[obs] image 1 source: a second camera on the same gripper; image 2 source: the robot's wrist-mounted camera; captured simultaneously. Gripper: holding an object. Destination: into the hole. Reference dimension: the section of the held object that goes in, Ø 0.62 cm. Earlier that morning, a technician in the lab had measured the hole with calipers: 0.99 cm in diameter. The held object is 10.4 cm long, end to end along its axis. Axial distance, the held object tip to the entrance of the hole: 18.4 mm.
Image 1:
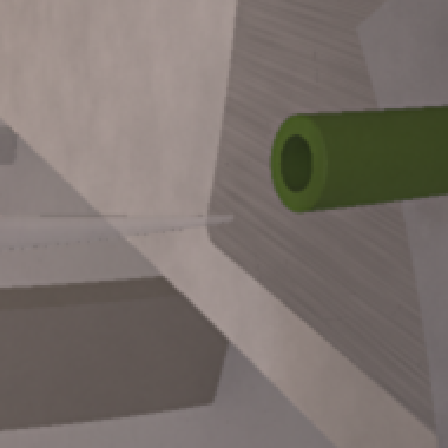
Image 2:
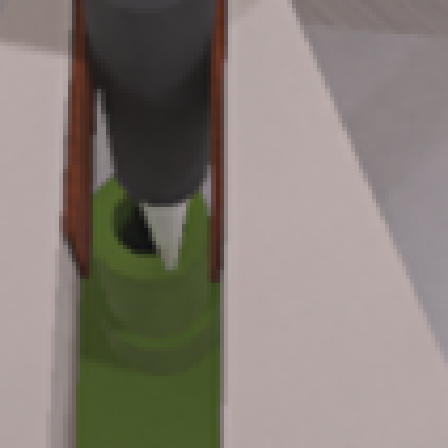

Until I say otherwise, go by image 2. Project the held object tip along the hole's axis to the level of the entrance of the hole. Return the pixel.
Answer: (172, 291)
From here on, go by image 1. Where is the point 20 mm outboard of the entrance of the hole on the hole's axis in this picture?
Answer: (199, 170)
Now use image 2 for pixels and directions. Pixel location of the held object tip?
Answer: (169, 265)
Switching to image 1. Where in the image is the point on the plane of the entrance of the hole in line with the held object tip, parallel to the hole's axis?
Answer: (320, 209)
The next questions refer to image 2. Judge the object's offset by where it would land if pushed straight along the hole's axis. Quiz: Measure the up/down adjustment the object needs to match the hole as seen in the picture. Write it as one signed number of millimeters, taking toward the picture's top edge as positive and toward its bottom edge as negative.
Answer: +9.8 mm
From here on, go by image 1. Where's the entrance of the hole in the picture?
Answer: (296, 163)
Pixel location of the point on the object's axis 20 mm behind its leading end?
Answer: (118, 226)
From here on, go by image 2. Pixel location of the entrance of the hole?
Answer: (148, 221)
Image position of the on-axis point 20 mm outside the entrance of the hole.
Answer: (143, 185)
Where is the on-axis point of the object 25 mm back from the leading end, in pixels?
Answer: (166, 220)
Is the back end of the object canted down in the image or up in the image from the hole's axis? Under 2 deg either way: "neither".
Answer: neither
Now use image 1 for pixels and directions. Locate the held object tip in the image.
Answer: (231, 218)
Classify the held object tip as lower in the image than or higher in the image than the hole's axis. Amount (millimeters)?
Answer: 8.0 mm lower
